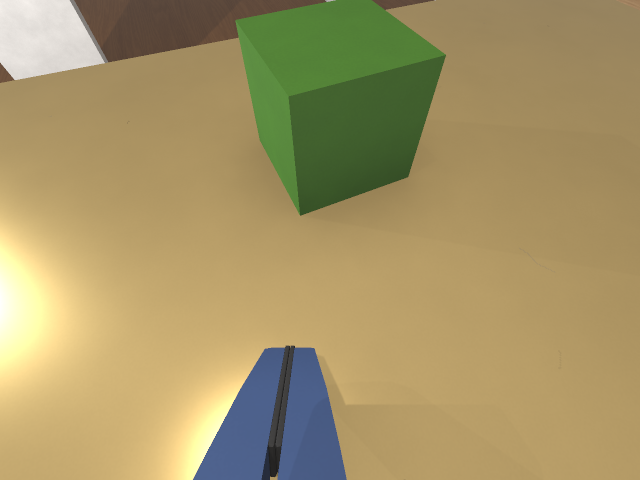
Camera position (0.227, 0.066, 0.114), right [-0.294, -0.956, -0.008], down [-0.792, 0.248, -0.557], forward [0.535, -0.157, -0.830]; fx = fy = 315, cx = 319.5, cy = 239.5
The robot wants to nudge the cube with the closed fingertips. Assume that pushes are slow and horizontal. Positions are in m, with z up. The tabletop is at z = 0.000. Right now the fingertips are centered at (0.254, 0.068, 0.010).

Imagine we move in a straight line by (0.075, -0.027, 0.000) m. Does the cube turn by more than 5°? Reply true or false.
true
